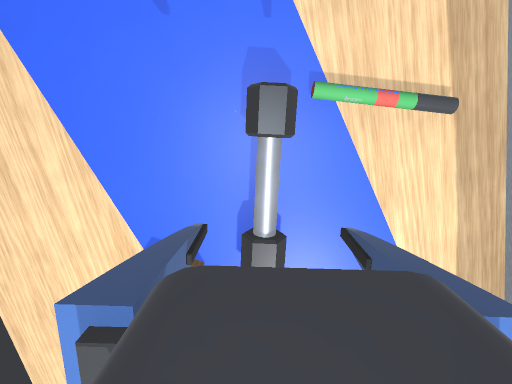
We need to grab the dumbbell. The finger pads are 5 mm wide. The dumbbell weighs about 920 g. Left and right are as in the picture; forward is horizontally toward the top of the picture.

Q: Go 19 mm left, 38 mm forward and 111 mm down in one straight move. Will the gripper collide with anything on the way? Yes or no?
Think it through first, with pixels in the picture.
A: Path of the gripper's tip: [273, 229] to [246, 144]
Height above the table: 154 mm to 43 mm
Nothing is in the way.
Answer: No
